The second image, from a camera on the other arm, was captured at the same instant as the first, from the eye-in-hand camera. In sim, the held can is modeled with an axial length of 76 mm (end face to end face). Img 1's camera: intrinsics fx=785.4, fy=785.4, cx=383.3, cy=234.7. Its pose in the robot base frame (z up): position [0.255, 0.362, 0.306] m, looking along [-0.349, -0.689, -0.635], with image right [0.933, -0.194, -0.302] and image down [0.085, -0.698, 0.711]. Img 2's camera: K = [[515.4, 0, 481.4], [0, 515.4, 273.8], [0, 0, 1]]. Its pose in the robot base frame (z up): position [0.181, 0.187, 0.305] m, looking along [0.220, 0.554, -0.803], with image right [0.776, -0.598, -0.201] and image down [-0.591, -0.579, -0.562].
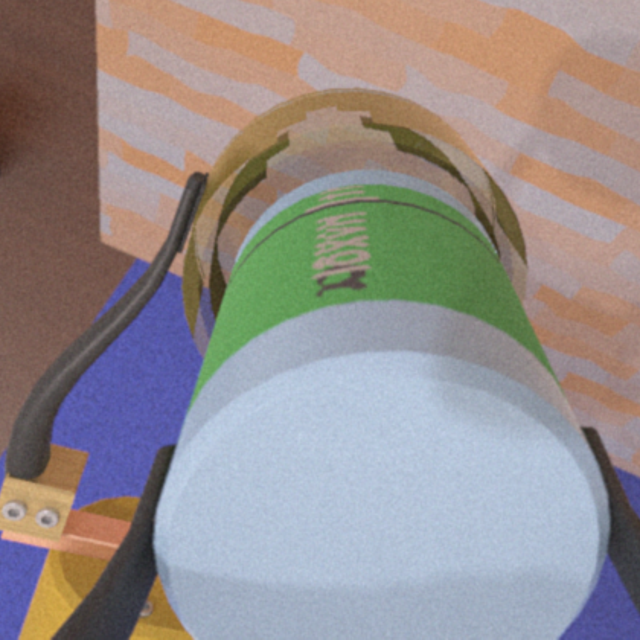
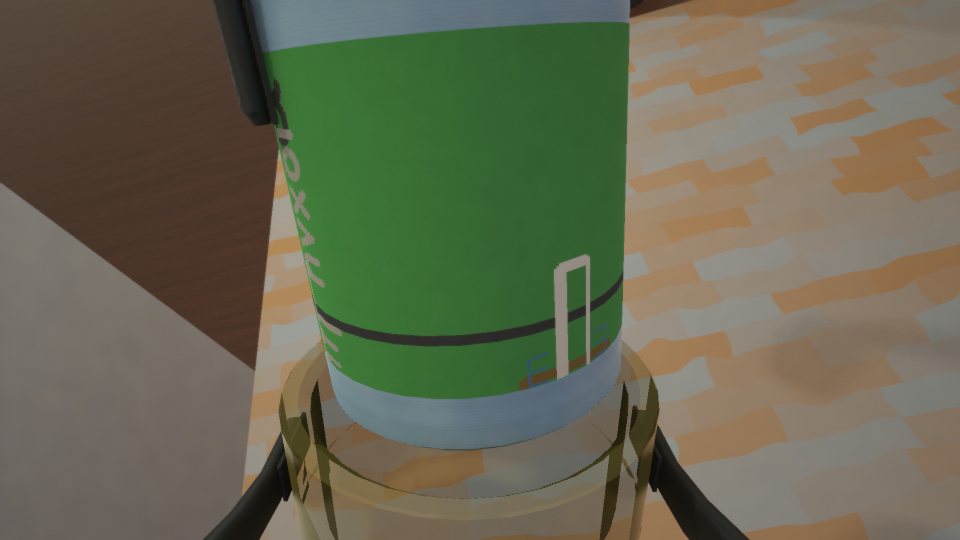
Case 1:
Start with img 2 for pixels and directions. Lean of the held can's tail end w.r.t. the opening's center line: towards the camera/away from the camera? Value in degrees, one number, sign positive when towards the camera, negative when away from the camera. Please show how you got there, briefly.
Leading end at [476, 360]
50 mm back along its center line: [452, 110]
If it were straight, that would be at [475, 109]
The difference has a component of 0.1 px away from the camera
At about 0.47 px/mm, that's 0.1 / 0.47 = 0.2 mm
Its tail end leans asin(0.2 / 50) = 0° that way
=> 0
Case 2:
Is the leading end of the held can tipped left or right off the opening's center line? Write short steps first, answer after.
Leading end at [476, 360]
50 mm back along its center line: [452, 110]
If it were straight, that would be at [475, 109]
The difference has a component of 22.7 px left
At about 5.82 px/mm, that's 22.7 / 5.82 = 3.9 mm
Its tail end leans asin(3.9 / 50) = 4° that way, so its leading end points right
=> right
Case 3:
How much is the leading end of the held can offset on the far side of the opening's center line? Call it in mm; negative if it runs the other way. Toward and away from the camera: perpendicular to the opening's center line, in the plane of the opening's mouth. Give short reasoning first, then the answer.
Img 2: leading end at [476, 360], opening at [470, 371]
Img 1: leading end at [367, 296], opening at [359, 291]
Let g be the gap along the axis, d the offset away from img 2's camera, and s the offset to the right in img 2
s ≈ 1.4 mm
In img 2 it looks 2.2 mm out along the axis: 0.84 g + 0.54 d = 2.2
In img 1 it looks 1.3 mm out along the axis: 0.47 g - 0.74 d + 0.48 s = 1.3
Solving: g = 2.2 mm, d = 0.6 mm
=> 0.6
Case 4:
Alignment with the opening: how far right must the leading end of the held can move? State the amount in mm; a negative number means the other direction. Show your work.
Leading end at [476, 360], opening at [470, 371]
Gap along the axis ≈ 2.2 mm
Pushed straight in, it lands at [476, 369]
Its miss has a component of 6.7 px right
Scale that way ≈ 4.78 px/mm
Offset = 6.7 / 4.78 = 1.4 mm
=> -1.4
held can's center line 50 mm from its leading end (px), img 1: [377, 437]
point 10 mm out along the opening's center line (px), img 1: [363, 314]
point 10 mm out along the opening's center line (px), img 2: [469, 328]
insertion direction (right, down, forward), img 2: [0.00, 0.93, 0.38]
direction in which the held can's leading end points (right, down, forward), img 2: [0.08, 0.92, 0.37]
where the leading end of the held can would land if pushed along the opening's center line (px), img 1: [366, 291]
